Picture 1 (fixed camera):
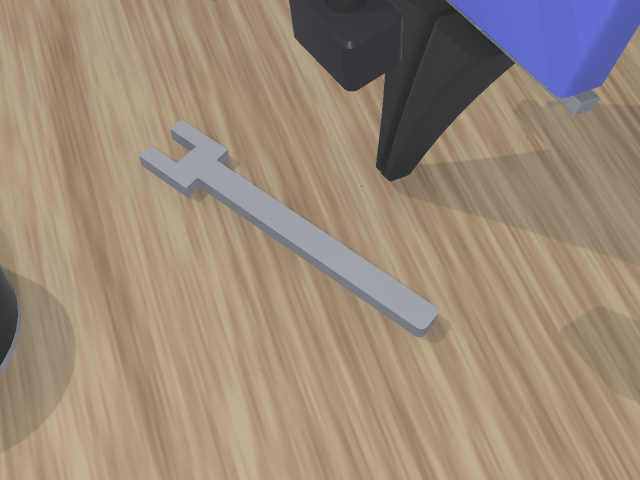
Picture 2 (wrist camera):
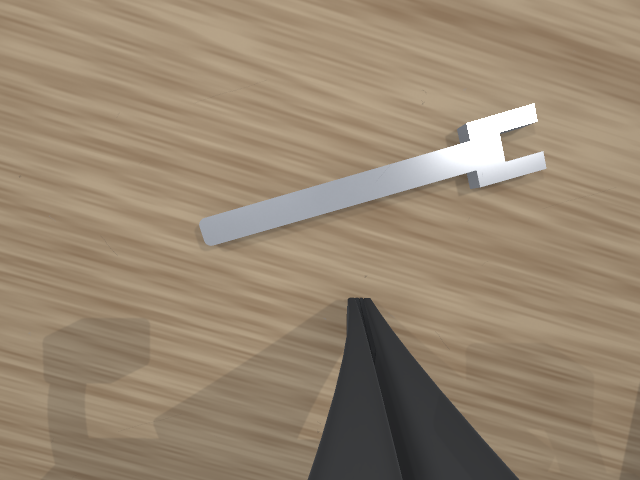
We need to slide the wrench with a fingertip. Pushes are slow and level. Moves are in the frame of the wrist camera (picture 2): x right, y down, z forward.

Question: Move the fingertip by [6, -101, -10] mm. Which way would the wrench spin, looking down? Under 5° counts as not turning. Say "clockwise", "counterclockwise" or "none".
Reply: clockwise

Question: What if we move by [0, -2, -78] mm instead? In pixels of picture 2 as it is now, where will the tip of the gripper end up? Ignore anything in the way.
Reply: [424, 414]
